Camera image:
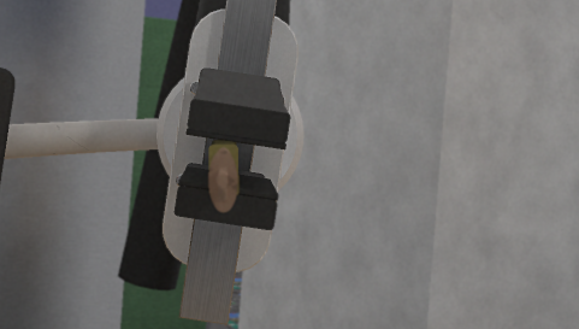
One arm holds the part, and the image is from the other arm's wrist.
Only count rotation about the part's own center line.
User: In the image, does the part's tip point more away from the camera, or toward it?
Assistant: Toward
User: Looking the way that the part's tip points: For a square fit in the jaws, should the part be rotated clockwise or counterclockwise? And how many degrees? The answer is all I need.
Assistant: Counterclockwise, 10°
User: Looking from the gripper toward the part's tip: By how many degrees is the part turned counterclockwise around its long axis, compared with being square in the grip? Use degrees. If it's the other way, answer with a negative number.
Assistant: -10
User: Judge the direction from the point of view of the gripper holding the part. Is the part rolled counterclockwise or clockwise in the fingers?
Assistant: Clockwise
